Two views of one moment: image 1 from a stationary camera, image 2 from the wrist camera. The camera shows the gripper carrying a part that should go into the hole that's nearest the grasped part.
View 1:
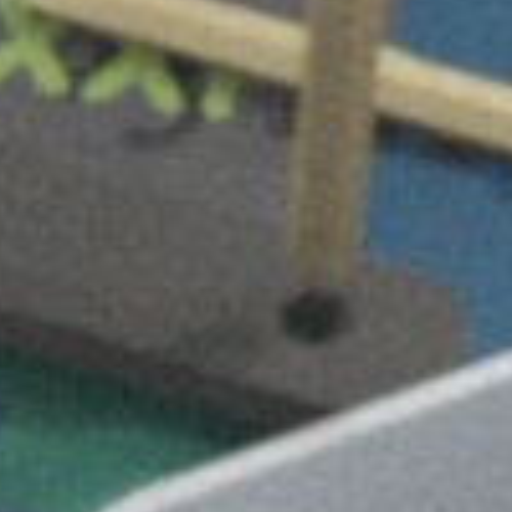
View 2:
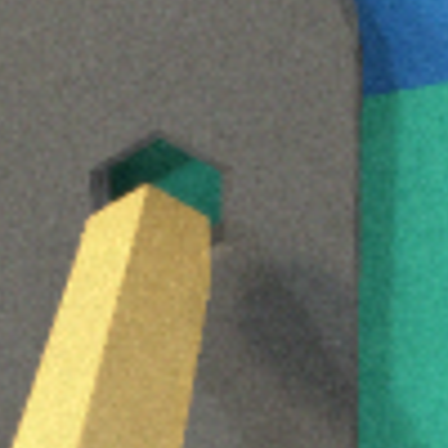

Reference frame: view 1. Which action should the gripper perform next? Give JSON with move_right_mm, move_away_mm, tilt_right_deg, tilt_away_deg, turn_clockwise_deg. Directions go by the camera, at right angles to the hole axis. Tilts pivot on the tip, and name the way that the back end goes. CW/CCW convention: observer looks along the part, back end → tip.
{"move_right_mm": -0.3, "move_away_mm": 0.0, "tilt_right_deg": 0, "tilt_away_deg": 0, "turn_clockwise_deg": 0}
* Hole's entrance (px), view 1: x=314, y=314
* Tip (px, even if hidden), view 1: x=321, y=259
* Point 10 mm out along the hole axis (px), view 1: x=319, y=260
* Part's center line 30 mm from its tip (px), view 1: x=338, y=83
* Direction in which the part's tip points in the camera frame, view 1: [-0.09, 0.63, 0.77]
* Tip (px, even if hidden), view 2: x=150, y=248
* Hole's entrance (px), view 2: x=161, y=210
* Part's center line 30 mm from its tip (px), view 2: x=112, y=402
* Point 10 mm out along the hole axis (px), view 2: x=151, y=251
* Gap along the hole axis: 10 mm
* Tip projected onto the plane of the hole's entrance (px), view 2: x=161, y=206
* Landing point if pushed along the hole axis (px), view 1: x=316, y=315

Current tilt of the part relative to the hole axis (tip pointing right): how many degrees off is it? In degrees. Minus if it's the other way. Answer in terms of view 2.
0
